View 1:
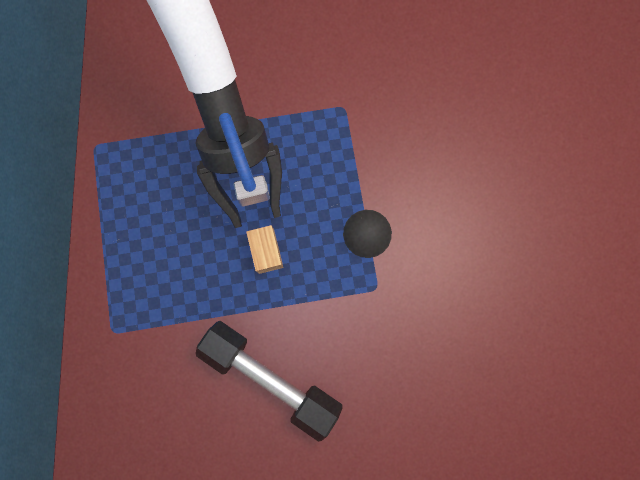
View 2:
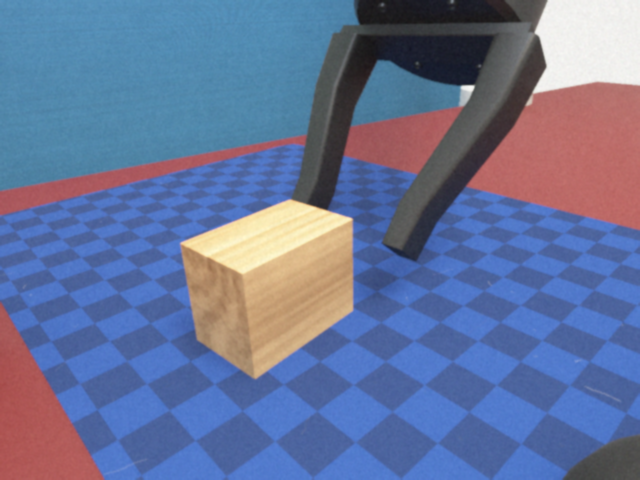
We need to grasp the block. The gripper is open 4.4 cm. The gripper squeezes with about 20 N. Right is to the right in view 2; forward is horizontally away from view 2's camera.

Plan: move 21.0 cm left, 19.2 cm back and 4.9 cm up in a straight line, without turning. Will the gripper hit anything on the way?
Yes
